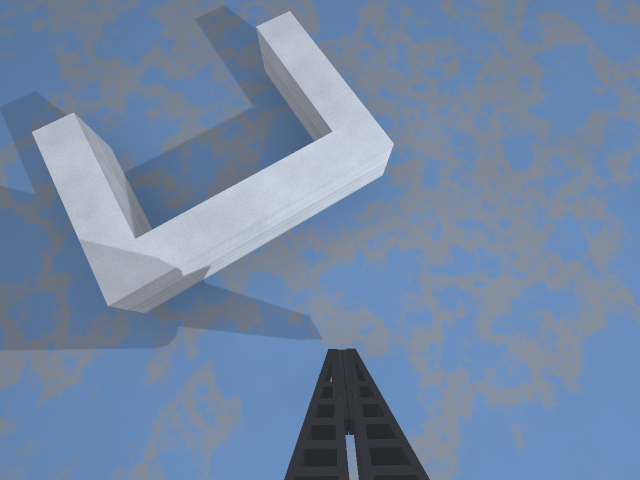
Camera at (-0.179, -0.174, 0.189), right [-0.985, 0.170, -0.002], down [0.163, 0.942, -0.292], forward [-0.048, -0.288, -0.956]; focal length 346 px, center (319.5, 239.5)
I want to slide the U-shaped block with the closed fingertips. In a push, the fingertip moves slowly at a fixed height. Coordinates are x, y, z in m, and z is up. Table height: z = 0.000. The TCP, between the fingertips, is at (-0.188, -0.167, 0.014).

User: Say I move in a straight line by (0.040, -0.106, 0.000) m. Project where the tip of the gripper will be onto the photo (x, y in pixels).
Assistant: (235, 173)

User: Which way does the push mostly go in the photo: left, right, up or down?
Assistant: up

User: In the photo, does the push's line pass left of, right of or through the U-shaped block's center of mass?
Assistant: Through it

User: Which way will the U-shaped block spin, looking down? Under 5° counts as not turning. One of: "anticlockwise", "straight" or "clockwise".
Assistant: straight

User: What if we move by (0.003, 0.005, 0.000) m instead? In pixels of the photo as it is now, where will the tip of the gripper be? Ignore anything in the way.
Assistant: (336, 367)

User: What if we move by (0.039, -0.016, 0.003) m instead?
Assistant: (255, 336)

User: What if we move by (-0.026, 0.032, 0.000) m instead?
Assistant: (411, 418)
